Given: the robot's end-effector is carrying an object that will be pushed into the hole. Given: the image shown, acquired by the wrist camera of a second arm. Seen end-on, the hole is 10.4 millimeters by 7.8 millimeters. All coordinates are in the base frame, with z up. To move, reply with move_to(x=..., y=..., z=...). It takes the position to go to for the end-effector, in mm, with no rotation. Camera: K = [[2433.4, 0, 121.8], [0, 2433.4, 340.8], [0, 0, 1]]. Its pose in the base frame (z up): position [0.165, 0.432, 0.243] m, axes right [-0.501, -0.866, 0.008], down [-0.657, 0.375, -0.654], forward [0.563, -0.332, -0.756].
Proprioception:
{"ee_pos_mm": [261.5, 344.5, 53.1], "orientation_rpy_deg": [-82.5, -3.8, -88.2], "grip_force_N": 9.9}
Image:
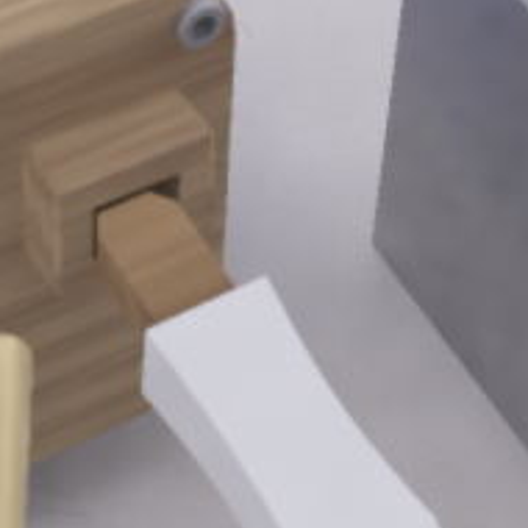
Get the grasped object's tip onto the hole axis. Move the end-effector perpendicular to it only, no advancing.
move_to(x=261.5, y=342.4, z=51.2)

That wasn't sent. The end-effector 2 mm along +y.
move_to(x=261.5, y=346.5, z=53.1)

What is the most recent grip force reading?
9.9 N
